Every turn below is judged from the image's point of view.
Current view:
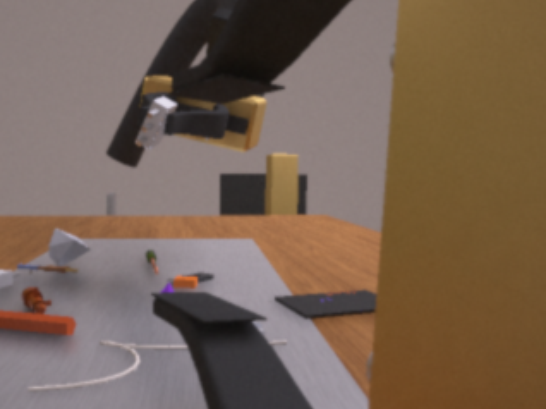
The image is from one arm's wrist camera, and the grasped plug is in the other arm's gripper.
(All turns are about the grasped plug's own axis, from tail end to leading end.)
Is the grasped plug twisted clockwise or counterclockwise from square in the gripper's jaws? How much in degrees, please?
17° clockwise

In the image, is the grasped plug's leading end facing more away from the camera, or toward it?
toward
